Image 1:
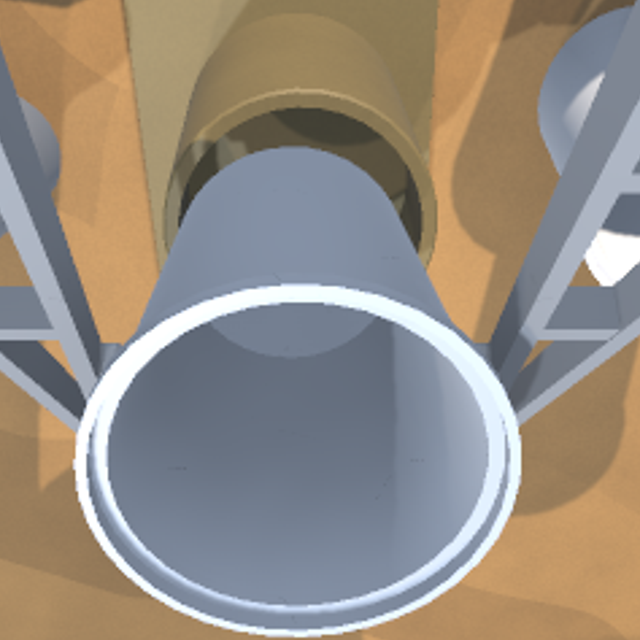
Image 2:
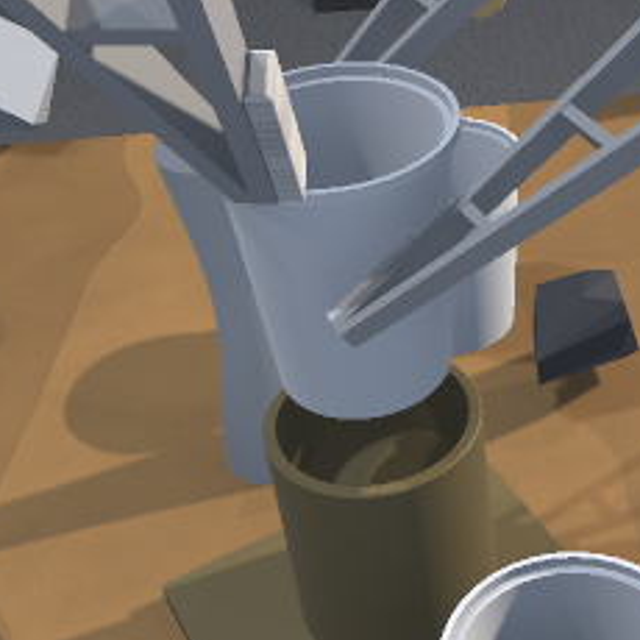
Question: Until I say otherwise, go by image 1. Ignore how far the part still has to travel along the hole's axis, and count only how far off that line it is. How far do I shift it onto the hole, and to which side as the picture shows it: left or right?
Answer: 1.5 mm to the right
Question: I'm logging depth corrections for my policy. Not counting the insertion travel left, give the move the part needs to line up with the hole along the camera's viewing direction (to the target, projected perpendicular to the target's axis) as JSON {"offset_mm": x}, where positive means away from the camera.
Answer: {"offset_mm": 1.0}
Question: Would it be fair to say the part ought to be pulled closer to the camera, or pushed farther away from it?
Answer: pushed
